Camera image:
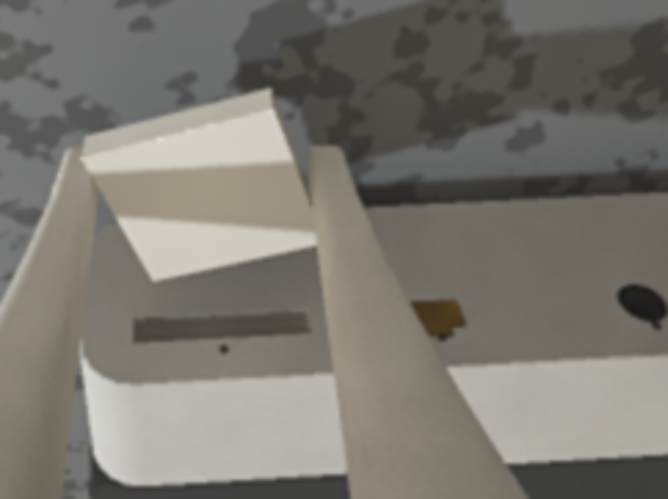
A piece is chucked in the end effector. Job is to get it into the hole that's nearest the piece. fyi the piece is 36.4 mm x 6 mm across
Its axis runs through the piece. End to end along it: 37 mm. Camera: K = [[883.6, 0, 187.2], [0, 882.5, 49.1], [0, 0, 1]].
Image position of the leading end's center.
x=237, y=251
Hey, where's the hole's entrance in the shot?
x=221, y=325
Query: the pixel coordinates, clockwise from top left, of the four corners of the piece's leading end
x=154, y=258, x=321, y=220, x=325, y=243, x=153, y=281
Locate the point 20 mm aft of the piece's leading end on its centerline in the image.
x=206, y=186
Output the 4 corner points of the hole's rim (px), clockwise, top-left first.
x=132, y=318, x=306, y=308, x=311, y=333, x=133, y=343
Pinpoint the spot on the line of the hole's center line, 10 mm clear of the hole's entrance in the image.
x=221, y=294
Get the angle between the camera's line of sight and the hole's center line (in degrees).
38
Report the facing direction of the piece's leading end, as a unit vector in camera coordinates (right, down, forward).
[0.33, 0.75, 0.57]
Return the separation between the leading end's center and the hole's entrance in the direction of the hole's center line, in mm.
14
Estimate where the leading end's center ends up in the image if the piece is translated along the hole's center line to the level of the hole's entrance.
x=235, y=296
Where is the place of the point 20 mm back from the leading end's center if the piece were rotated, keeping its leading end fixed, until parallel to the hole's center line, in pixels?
x=238, y=180
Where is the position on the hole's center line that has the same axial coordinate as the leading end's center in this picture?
x=221, y=280
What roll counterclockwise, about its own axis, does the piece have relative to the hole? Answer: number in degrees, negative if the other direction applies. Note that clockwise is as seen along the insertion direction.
-4
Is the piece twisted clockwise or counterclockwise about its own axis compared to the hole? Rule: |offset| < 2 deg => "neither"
clockwise
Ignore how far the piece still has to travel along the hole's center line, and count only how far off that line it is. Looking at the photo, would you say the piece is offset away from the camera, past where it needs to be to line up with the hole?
Yes
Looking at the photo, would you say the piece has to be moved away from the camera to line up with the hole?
No
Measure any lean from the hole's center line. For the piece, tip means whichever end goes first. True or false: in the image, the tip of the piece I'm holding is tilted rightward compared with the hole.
True
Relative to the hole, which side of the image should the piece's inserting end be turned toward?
Left
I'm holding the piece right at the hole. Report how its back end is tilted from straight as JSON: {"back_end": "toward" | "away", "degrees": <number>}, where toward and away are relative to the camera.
{"back_end": "toward", "degrees": 3}
